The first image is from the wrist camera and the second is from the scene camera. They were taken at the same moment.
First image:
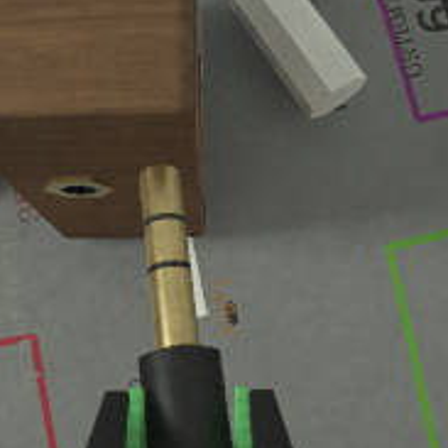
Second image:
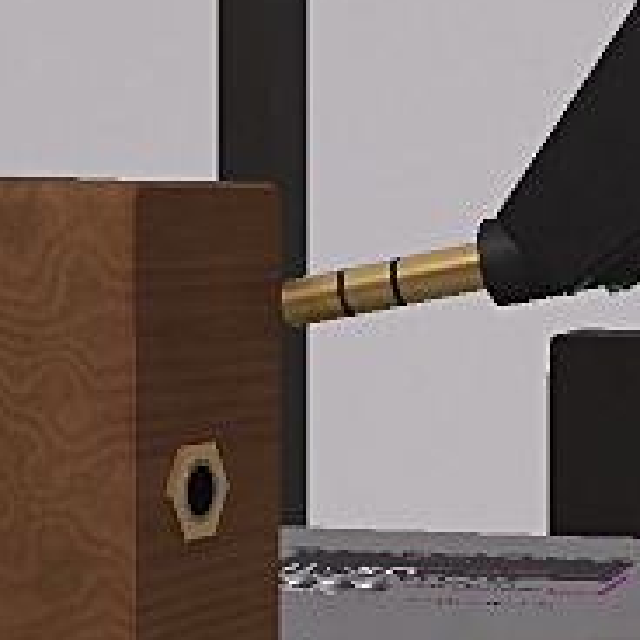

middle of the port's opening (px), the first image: (78, 190)
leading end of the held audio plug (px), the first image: (158, 169)

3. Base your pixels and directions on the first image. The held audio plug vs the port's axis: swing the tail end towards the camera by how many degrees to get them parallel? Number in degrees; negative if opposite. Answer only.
-12.7

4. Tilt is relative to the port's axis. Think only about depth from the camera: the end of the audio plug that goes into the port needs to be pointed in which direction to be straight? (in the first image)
Toward the camera
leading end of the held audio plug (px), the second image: (285, 305)
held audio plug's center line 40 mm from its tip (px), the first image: (186, 425)

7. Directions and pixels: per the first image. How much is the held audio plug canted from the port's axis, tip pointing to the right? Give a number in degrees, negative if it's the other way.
-4.5

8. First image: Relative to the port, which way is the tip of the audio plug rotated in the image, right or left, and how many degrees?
Left, 4.5 degrees
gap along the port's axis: 2.7 mm
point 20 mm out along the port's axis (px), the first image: (76, 295)
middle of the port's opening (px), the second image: (200, 491)
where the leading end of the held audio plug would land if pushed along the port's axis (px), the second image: (267, 304)

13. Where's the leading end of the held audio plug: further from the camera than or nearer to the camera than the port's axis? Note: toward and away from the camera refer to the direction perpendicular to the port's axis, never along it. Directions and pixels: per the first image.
nearer
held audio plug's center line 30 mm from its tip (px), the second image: (493, 263)

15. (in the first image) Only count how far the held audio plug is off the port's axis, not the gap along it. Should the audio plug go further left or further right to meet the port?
left

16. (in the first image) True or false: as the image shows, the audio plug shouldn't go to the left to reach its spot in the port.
False
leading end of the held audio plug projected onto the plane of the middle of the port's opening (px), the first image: (158, 152)
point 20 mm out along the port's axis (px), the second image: (338, 498)

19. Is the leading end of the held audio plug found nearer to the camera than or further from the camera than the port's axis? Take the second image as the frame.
further

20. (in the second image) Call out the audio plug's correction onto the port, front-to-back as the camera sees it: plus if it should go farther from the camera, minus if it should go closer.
-14.7 mm
